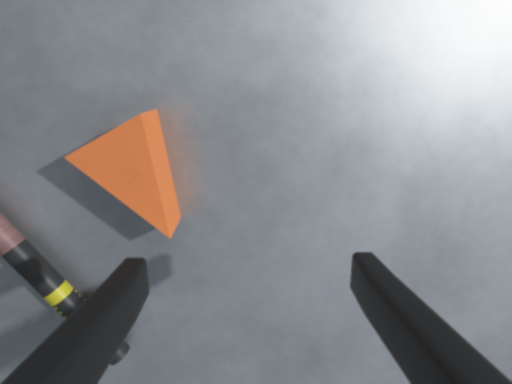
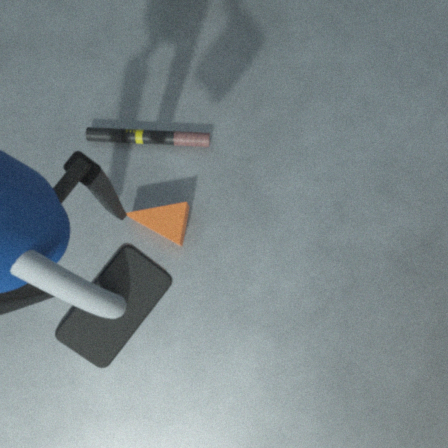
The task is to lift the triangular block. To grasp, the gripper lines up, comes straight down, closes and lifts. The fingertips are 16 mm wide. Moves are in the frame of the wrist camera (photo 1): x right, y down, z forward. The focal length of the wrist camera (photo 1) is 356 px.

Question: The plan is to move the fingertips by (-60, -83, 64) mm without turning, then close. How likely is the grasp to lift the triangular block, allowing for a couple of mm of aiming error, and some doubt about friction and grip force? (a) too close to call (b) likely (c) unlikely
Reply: a

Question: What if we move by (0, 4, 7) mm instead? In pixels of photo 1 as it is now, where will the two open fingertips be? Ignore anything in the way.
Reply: (153, 282) and (346, 277)

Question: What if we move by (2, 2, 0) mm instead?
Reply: (153, 282) and (355, 277)

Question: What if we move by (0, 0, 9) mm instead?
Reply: (154, 271) and (345, 266)

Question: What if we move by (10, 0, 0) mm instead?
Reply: (174, 276) and (376, 271)

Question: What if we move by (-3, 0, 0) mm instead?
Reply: (140, 276) and (343, 271)

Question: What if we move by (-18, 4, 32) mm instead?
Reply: (130, 268) and (293, 264)

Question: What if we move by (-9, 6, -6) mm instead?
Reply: (115, 298) and (329, 292)
